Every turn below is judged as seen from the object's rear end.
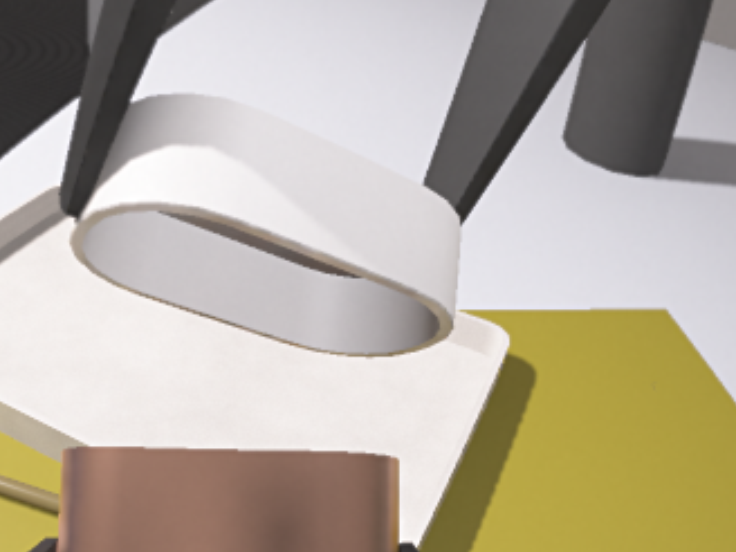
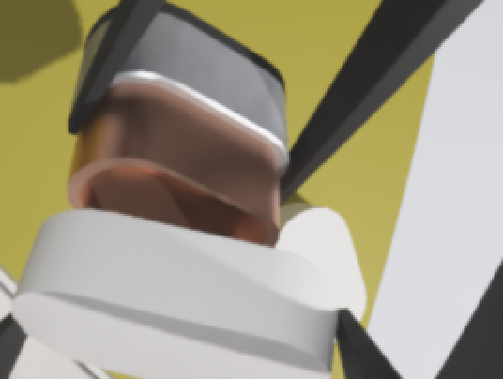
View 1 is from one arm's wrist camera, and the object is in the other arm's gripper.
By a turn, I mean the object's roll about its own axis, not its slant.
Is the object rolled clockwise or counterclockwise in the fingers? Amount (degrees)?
Clockwise, 9 deg
